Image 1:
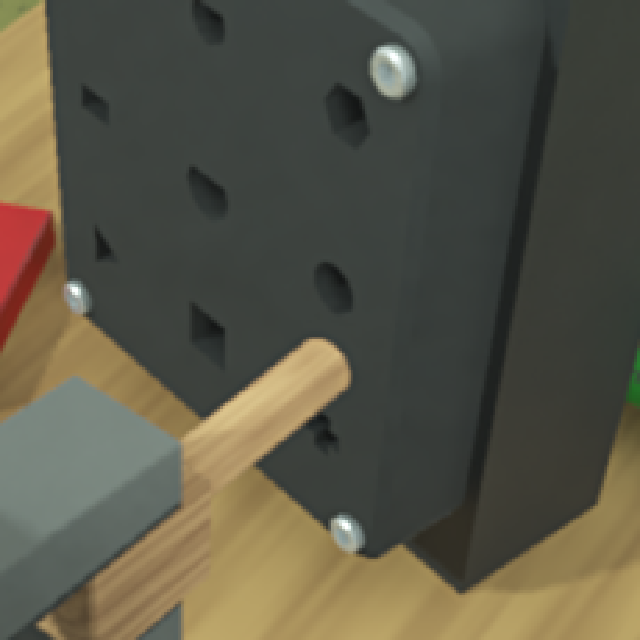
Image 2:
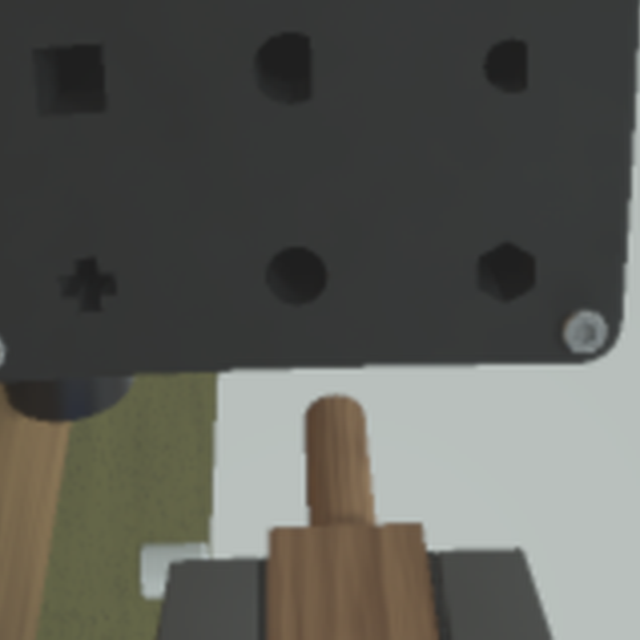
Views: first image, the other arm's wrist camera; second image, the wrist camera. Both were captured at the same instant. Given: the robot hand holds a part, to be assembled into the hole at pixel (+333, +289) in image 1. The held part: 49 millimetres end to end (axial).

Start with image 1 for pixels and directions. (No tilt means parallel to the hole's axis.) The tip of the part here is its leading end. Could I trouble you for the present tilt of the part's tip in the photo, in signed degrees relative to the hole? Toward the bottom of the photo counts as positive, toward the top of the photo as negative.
-7°
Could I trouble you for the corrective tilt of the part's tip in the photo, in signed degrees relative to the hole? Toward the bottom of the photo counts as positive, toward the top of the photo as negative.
+7°
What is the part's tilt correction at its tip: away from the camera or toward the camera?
The tip needs 7° toward the camera.
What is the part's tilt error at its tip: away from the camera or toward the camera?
The tip is off by 7° away from the camera.
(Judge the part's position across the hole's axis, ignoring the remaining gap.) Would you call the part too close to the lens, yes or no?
Yes
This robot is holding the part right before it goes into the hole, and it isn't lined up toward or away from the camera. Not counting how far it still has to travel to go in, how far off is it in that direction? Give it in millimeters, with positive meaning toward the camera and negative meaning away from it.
+11.6 mm
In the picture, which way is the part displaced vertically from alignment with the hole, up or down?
Down
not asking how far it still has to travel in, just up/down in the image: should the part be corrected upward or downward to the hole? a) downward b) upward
b
